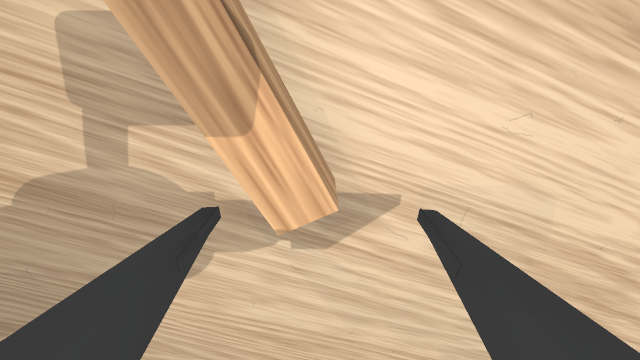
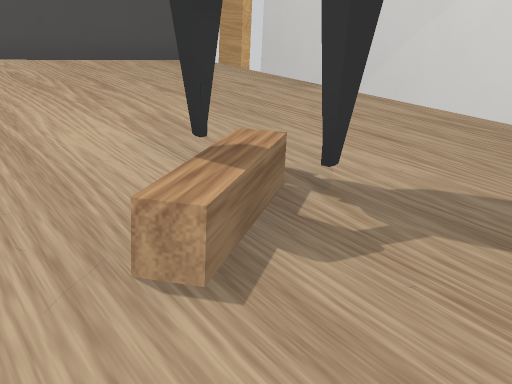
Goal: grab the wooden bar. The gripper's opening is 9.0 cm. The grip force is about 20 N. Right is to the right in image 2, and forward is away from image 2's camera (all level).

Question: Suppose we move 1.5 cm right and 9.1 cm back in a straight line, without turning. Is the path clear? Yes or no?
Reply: No
